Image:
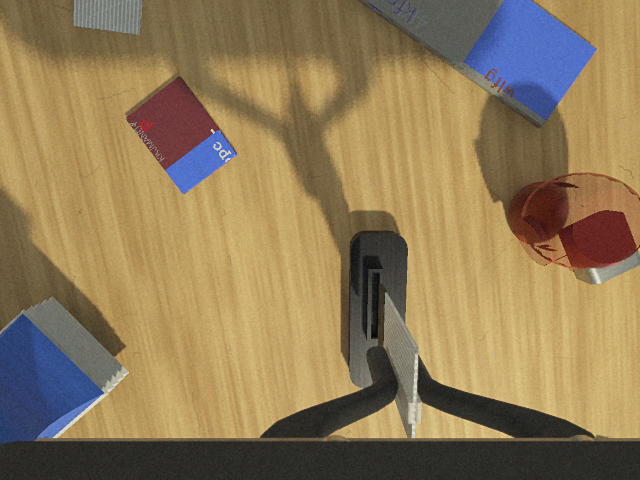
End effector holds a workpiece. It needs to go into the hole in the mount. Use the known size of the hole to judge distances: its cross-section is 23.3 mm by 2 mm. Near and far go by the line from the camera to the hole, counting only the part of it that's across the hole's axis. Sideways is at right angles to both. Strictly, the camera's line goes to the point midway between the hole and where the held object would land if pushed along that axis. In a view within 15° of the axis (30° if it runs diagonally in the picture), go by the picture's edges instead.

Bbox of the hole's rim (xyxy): [371, 273, 379, 338]
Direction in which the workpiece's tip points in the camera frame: [0.00, -0.16, 0.99]
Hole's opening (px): [375, 306]
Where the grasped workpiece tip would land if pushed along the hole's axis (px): [375, 306]
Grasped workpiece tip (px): [380, 317]
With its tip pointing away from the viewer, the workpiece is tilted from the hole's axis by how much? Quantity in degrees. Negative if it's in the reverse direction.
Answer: 0.0
